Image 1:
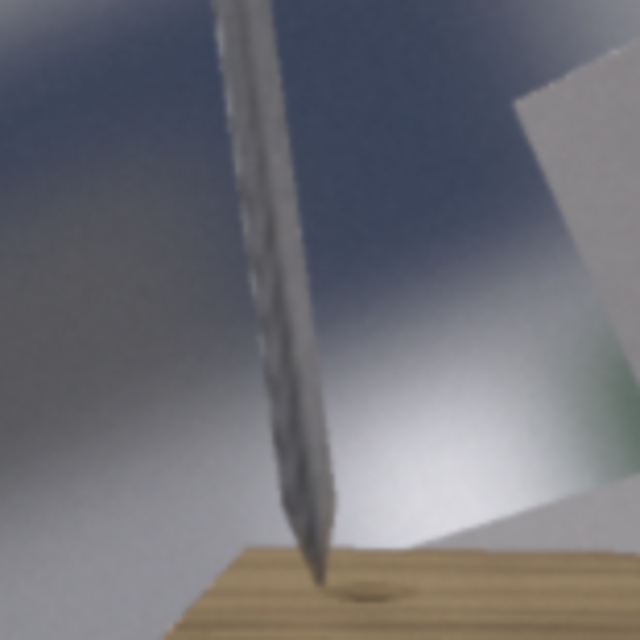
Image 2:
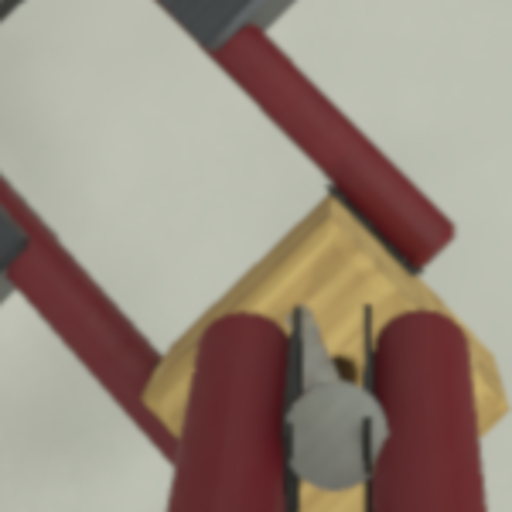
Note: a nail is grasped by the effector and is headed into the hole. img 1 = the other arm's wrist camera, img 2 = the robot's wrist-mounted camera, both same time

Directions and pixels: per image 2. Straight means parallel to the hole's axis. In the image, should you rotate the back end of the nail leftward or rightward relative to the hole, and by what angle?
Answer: Leftward, 5°

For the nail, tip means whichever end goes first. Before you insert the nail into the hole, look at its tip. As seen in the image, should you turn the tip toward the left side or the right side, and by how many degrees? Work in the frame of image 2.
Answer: The right side, 5 degrees

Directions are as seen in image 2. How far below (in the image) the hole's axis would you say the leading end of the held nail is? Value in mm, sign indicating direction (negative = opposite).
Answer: -7.8

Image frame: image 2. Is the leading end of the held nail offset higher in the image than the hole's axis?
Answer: Yes

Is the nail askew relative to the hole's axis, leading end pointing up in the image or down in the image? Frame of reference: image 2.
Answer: Down

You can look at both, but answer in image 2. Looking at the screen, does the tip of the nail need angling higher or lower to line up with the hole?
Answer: Higher

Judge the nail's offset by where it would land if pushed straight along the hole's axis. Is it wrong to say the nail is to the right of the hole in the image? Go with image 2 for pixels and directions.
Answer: Yes

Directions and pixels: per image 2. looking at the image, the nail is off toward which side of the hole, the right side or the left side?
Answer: the left side
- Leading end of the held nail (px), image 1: (320, 587)
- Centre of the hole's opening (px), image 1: (370, 591)
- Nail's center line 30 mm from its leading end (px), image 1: (250, 71)
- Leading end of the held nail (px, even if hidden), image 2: (299, 314)
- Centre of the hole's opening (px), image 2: (338, 377)
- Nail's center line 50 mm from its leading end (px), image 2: (318, 378)
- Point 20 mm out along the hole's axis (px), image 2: (334, 427)
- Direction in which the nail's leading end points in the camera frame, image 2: [-0.08, 0.16, 0.98]
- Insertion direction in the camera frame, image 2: [0.00, 0.05, 1.00]
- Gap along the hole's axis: 2.0 mm
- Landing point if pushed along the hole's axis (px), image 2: (299, 310)
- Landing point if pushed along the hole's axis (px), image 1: (320, 621)

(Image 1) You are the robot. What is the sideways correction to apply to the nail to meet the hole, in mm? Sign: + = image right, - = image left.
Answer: +3.0 mm

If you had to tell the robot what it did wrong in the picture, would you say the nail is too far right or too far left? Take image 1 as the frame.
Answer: I'd say it's too far left.

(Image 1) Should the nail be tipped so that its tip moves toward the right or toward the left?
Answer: Its tip should move toward the left.

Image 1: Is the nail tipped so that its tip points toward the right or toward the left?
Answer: Its tip points toward the right.

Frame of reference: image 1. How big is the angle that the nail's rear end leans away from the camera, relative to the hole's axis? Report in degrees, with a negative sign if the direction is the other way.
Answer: 0
